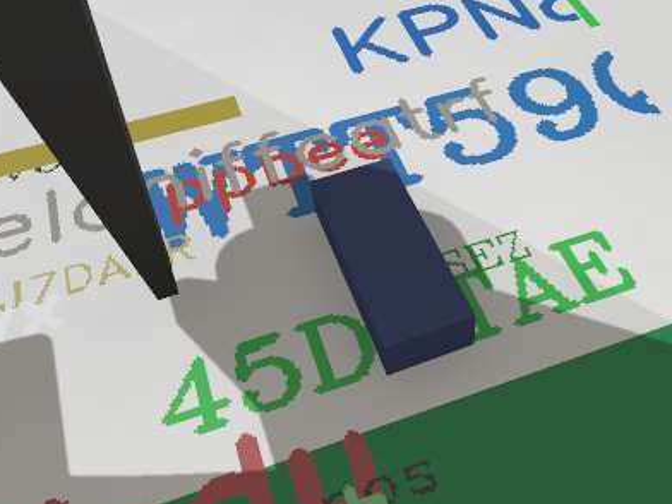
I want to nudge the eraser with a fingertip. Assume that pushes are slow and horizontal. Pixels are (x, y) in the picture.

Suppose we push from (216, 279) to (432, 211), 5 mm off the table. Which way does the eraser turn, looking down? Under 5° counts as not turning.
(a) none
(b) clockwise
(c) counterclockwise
b
